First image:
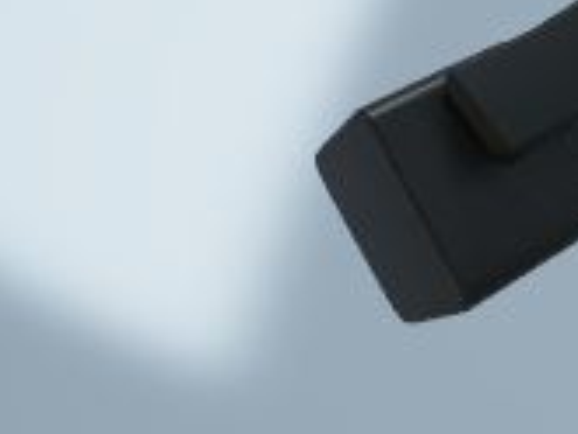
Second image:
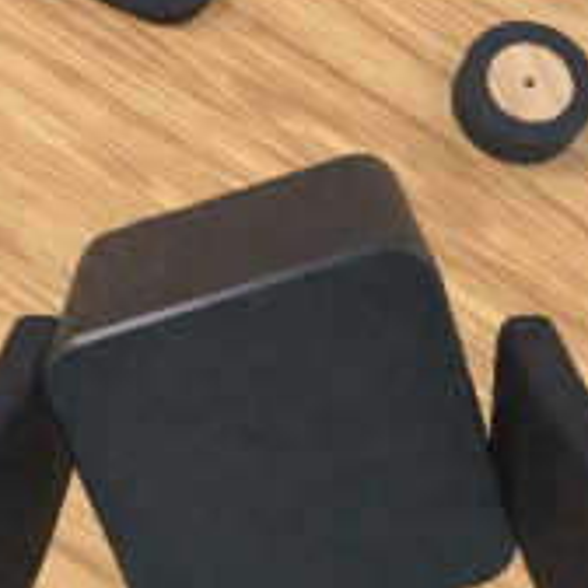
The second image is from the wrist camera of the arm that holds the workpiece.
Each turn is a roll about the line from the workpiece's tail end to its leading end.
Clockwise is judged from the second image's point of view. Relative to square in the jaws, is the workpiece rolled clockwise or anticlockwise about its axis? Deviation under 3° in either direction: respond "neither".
anticlockwise
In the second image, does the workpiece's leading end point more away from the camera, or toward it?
away
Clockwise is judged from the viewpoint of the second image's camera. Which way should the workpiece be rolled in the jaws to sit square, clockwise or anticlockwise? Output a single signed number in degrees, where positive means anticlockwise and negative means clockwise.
-18
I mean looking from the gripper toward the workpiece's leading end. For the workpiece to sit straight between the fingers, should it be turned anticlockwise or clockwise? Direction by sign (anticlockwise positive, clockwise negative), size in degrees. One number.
-18
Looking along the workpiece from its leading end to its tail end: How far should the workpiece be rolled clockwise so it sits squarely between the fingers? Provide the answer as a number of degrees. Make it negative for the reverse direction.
-18
